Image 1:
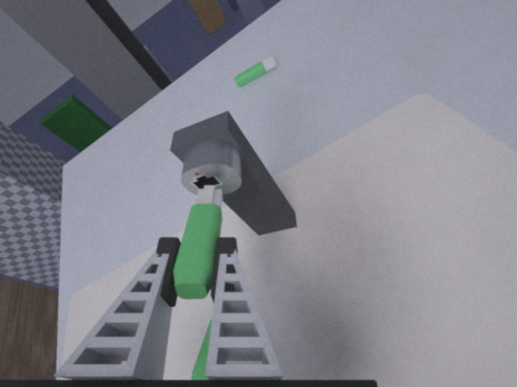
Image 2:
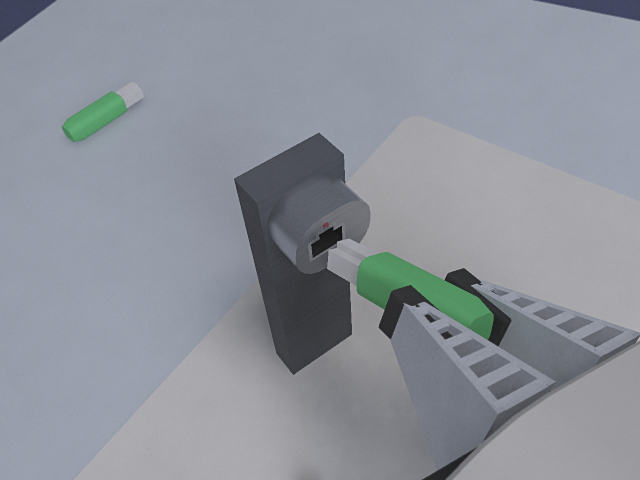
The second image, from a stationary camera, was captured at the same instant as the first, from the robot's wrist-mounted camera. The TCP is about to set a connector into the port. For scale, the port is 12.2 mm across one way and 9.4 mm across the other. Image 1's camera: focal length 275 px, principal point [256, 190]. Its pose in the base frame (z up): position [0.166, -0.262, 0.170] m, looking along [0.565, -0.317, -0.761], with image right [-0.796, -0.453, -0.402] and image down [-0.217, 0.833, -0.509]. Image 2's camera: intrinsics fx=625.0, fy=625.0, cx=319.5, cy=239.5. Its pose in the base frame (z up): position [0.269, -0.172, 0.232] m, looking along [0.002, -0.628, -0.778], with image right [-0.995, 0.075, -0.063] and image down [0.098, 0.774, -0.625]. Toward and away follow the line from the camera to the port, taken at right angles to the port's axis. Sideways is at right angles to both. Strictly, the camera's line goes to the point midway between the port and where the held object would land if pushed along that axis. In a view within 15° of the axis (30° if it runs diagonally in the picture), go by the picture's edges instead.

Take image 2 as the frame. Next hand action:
Swing the connector's tail end 12° left and 14° away from the camera, pivoting on its tip. Twist it 24° counterclockwise, as seen from its tail end. Move the connector 3.0 mm towards the camera. Then push it straight in.
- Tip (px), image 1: [210, 193]
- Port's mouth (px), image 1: [206, 183]
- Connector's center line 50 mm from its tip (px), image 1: [194, 277]
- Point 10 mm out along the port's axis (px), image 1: [205, 199]
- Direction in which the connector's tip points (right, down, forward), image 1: [-0.01, -0.60, 0.80]
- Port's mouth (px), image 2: [327, 241]
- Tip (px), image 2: [341, 255]
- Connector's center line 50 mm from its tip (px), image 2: [463, 322]
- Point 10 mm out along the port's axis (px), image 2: [346, 261]
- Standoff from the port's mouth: 5.6 mm
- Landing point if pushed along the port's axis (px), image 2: [330, 244]
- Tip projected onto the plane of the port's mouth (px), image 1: [211, 185]
